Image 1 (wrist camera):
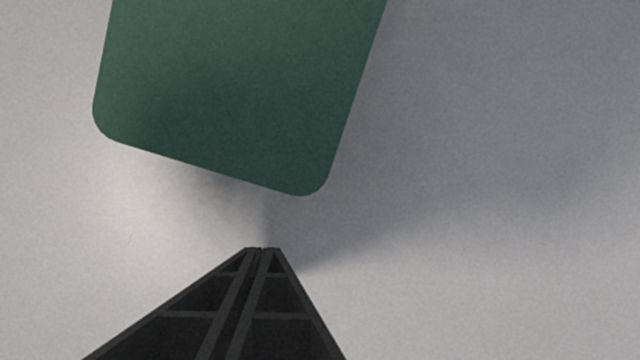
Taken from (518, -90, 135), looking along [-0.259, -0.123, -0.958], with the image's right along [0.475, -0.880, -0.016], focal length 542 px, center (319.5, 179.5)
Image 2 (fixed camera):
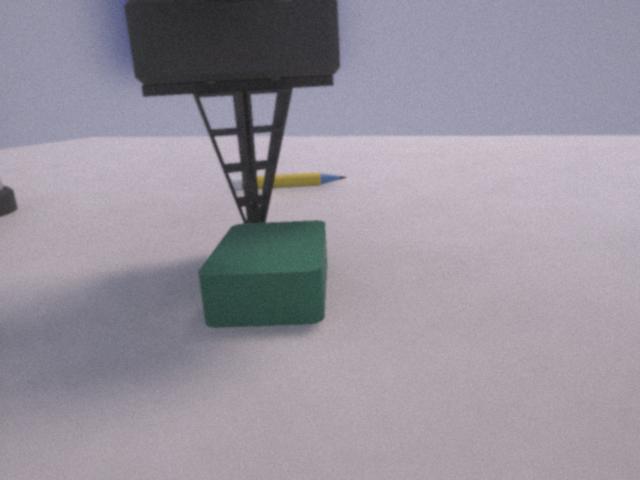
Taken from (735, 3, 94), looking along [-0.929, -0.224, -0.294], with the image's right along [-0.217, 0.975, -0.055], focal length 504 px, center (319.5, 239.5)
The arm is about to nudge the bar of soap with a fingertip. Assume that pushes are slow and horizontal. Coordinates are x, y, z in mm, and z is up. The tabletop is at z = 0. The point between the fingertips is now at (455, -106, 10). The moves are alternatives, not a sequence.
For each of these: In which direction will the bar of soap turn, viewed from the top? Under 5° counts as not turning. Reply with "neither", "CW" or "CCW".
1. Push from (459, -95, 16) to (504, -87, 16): CCW
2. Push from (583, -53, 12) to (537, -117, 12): CW
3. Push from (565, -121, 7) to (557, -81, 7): CCW
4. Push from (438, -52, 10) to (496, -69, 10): neither
